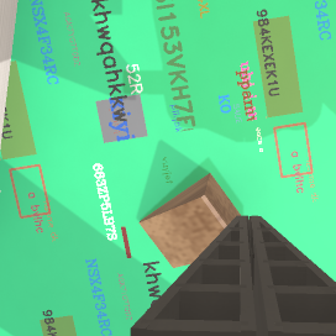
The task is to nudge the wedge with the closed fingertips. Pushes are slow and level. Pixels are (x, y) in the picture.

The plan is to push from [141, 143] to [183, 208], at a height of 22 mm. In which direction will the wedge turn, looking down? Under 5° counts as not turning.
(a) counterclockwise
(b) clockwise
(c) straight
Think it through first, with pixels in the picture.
In the picture, it goes mostly down.
The center of mass is at [199, 222]. Projected to the push's height, it's at [197, 230].
The push's line passes through the center of mass.
Pushing down, through the center of mass, slides it with almost no turn.
Answer: c
